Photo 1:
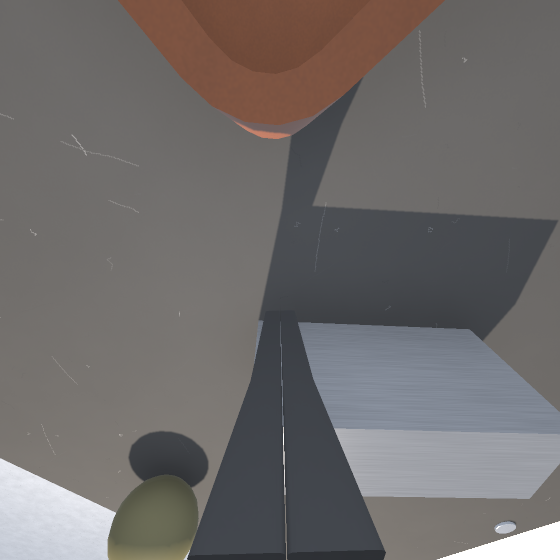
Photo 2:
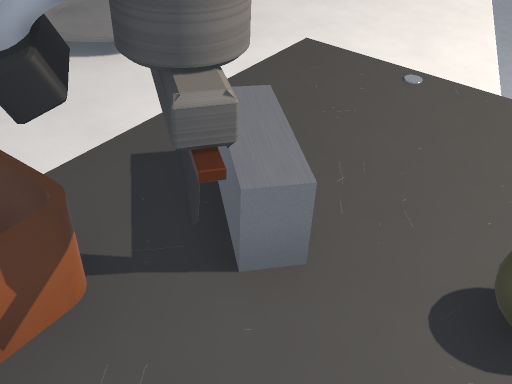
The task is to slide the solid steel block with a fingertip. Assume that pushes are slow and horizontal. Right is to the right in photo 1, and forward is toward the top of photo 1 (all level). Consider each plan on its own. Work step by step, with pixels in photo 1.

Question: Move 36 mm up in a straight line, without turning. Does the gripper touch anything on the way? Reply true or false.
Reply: Path of the gripper's tip: [280, 313] to [282, 383]
Height above the table: 32 mm to 68 mm
Nothing is in the way.
Answer: false

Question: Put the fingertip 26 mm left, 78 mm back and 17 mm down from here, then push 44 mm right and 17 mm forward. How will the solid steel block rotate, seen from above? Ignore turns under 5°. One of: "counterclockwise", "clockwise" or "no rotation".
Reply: Center of mass: [376, 398]
Path: [235, 410] to [311, 389]
The line of the push goes through the center of mass.
The fingertip meets that side 65° from head-on, so it slides along it, and the force ends up left of the center of mass.
That turns it clockwise.
Answer: clockwise

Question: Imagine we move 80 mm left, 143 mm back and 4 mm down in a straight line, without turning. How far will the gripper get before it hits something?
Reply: Path of the gripper's tip: [280, 313] to [155, 497]
Height above the table: 32 mm to 28 mm
After 25 mm, a finger hits the solid steel block at [247, 427].
Answer: About 25 mm
